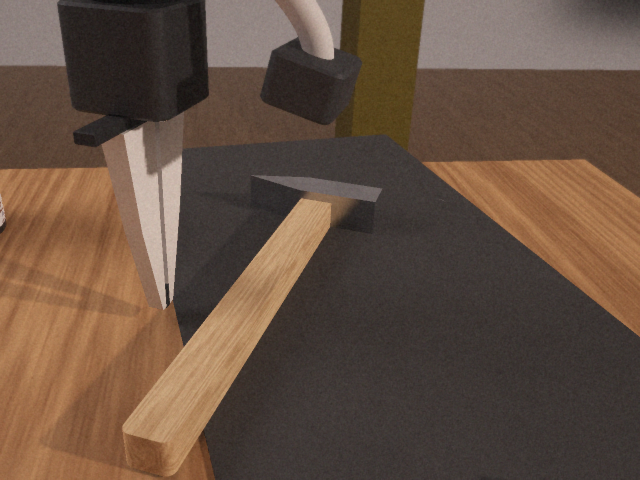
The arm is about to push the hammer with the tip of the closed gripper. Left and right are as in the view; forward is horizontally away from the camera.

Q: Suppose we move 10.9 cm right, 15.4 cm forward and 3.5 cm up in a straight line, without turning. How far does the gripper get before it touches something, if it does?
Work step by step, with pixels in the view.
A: Path of the gripper's tip: (161, 305) to (346, 158)
Height above the table: 0.8 cm to 4.3 cm
Nothing is in the way.
Answer: All the way
